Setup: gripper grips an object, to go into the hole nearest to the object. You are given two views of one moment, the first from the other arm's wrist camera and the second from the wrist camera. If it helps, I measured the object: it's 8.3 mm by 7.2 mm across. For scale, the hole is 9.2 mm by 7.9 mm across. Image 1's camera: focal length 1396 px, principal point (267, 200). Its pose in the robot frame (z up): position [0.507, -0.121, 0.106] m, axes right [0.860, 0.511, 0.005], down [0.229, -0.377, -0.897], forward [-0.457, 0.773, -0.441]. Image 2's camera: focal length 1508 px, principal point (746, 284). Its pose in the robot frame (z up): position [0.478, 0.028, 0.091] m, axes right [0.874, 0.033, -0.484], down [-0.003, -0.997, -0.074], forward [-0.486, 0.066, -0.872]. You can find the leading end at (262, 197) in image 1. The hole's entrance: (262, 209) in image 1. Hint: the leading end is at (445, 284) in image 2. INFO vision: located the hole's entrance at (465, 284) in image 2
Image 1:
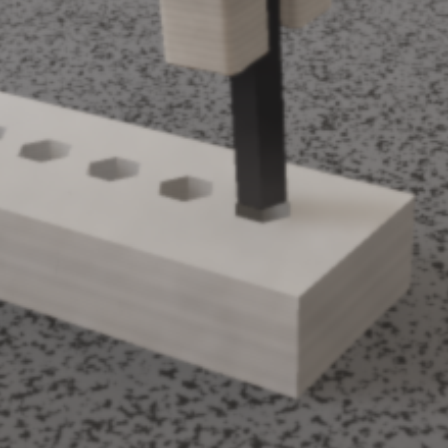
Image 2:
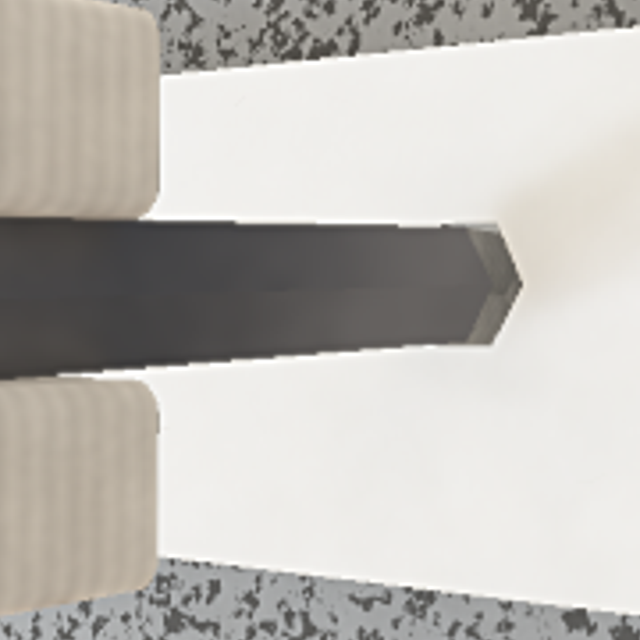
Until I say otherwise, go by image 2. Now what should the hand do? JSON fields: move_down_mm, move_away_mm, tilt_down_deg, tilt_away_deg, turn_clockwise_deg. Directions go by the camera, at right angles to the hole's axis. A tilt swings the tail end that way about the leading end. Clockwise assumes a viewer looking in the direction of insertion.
{"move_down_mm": -0.1, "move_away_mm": 0.0, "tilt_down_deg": -5, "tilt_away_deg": 1, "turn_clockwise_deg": 0}
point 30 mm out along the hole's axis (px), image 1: (263, 10)
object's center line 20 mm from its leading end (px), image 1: (256, 71)
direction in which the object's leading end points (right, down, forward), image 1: [0.04, 0.86, 0.51]
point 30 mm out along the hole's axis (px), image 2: (47, 236)
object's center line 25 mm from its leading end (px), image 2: (103, 294)
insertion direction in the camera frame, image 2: [0.48, 0.07, 0.87]
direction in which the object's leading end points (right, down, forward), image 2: [0.48, -0.02, 0.88]
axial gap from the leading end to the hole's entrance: 1.9 mm
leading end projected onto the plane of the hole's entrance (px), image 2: (465, 286)
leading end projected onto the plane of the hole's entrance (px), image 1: (262, 209)
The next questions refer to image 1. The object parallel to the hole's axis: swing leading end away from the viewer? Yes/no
no
